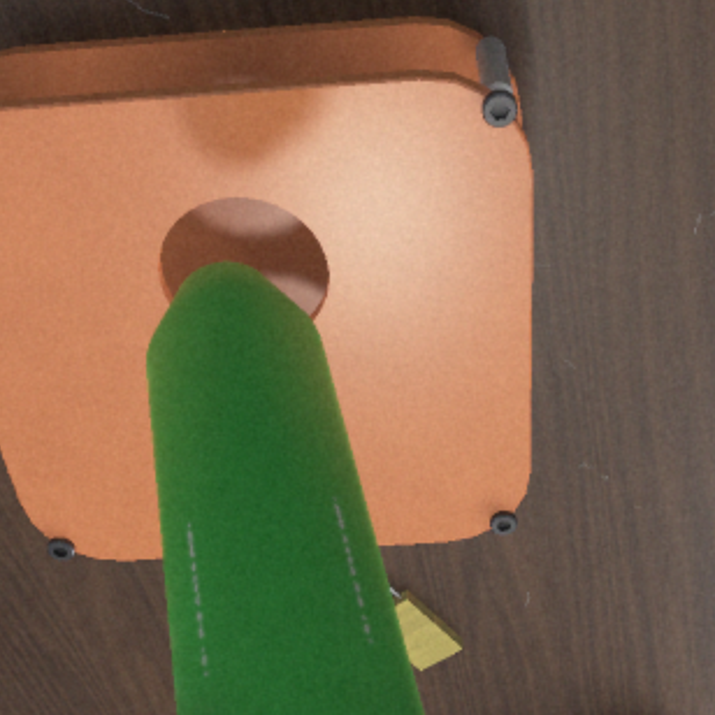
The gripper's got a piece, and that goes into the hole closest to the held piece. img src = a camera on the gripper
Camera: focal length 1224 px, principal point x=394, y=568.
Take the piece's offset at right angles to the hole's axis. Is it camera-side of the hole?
Yes.

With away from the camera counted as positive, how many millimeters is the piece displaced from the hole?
-12 mm

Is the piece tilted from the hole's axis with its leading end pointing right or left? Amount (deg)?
left, 10 degrees

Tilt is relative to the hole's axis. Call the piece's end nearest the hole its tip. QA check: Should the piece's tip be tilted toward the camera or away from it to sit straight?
The tip should be tilted 2° toward the camera.

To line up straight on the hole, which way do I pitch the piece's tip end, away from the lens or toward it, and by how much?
Toward the lens, 2°

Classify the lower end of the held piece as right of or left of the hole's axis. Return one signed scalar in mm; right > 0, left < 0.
-2

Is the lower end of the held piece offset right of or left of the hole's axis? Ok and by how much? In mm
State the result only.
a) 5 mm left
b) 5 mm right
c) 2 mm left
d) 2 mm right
c

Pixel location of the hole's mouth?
x=244, y=275

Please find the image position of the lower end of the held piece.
x=225, y=306

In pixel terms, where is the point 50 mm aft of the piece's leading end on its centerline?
x=265, y=527

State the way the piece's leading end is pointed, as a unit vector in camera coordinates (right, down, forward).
[-0.19, -0.69, 0.70]

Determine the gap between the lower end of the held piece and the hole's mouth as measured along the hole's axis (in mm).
29 mm

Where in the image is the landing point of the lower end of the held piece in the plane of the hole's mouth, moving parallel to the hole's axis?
x=240, y=212

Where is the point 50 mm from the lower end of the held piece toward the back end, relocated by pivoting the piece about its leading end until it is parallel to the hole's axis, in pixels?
x=190, y=532

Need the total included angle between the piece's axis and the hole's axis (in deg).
11 degrees
